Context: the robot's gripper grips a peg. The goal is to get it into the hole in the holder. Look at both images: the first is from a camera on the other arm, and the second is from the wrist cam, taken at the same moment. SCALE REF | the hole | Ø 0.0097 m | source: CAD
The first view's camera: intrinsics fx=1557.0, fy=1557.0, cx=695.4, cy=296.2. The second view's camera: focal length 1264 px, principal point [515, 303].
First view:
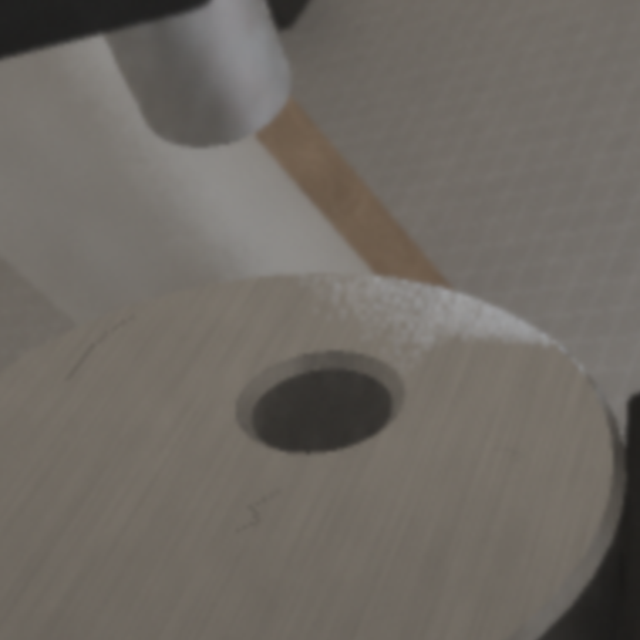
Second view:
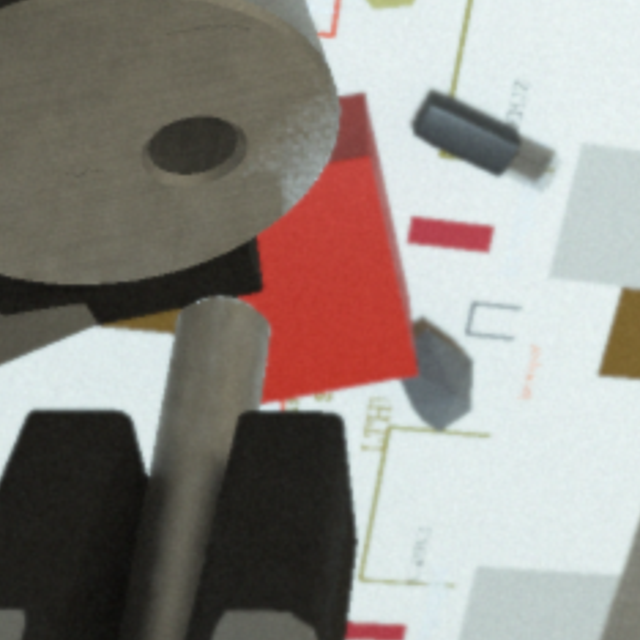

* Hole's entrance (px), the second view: [195, 152]
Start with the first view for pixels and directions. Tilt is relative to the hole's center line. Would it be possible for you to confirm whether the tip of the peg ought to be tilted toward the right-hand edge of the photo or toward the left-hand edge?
It ought to be tilted toward the left-hand edge.
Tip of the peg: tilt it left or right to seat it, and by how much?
Left by 10°
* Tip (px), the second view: [226, 313]
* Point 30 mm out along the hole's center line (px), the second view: [257, 383]
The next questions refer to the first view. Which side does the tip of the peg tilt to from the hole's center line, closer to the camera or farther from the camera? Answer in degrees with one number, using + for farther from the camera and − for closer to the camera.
17
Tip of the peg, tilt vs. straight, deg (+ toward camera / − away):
-17°
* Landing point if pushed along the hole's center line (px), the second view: [179, 137]
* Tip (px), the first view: [224, 108]
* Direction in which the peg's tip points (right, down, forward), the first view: [0.06, 0.60, 0.80]
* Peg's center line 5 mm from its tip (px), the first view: [198, 49]
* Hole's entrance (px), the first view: [321, 400]
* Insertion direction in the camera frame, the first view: [-0.02, 0.83, 0.56]
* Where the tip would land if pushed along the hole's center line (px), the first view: [274, 407]
